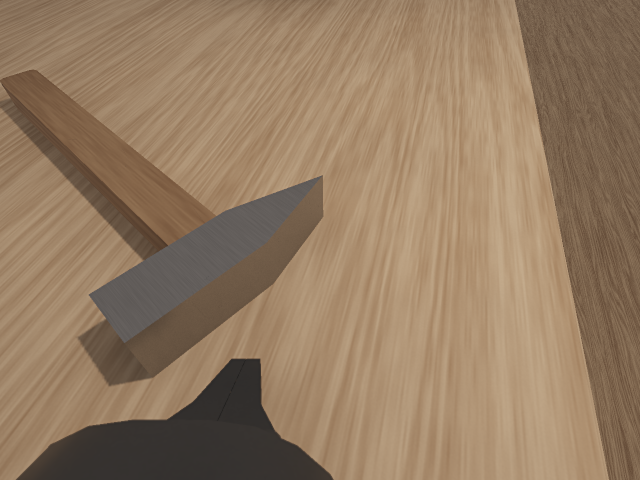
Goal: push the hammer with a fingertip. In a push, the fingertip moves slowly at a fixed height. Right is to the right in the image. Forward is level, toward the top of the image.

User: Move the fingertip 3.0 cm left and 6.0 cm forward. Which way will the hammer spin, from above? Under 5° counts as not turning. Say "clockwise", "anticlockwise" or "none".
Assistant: none

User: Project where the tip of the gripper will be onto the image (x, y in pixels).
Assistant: [199, 251]

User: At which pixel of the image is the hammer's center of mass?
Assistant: [196, 249]
